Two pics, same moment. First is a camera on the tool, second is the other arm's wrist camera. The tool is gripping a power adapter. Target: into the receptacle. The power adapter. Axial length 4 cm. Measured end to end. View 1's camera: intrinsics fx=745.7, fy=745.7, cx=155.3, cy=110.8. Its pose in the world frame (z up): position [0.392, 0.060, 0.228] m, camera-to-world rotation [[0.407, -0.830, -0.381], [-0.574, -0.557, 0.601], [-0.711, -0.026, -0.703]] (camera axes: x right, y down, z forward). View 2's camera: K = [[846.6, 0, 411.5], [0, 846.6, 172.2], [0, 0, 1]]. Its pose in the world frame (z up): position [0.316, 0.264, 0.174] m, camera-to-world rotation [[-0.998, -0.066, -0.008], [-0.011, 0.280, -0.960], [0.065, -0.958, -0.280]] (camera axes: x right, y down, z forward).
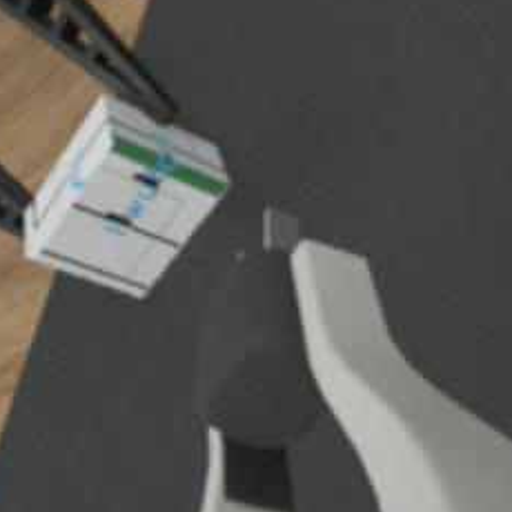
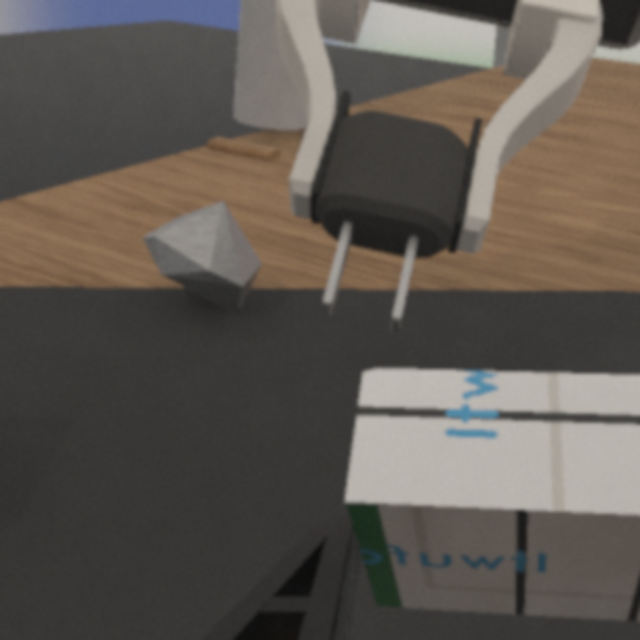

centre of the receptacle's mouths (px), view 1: [132, 200]
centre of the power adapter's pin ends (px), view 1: [267, 236]
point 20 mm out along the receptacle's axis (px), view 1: [144, 257]
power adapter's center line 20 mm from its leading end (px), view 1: [267, 308]
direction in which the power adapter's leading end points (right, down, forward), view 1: [0.12, -0.51, 0.85]
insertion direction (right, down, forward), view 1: [-0.15, -0.51, 0.85]
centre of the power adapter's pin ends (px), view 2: [360, 318]
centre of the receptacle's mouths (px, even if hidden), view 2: [468, 418]
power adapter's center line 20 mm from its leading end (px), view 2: [384, 222]
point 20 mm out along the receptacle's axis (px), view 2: [472, 304]
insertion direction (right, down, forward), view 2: [-0.08, 0.70, -0.71]
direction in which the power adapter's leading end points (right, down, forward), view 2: [-0.19, 0.84, -0.51]
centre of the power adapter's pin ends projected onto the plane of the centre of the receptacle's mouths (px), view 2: [338, 464]
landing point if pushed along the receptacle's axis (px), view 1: [234, 158]
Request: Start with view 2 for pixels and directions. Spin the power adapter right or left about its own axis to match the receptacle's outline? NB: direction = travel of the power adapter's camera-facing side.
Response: left
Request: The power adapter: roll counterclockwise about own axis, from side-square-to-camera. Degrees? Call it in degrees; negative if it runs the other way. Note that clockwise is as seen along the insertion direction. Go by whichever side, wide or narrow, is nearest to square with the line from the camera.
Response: -4
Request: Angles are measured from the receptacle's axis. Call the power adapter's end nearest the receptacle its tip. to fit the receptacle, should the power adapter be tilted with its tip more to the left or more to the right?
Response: right
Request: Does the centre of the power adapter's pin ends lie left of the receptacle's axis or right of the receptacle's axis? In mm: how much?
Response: 19 mm left
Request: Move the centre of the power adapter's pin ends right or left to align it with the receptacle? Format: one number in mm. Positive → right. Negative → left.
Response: 19
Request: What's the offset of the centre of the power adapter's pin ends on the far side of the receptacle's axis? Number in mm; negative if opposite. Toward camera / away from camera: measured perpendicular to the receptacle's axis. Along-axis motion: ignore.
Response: 18
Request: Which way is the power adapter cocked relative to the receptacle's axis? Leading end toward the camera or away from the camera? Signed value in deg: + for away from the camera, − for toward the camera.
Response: 14
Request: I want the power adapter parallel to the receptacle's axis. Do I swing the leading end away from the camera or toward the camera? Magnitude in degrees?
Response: 14 degrees toward
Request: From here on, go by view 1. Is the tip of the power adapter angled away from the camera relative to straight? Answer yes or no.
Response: yes
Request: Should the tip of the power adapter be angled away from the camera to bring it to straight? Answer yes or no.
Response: no
